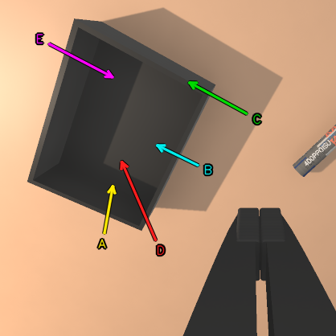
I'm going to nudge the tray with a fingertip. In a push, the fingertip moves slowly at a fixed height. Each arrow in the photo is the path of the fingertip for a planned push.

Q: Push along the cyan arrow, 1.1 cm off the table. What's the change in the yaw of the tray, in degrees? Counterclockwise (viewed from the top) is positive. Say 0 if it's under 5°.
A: 0
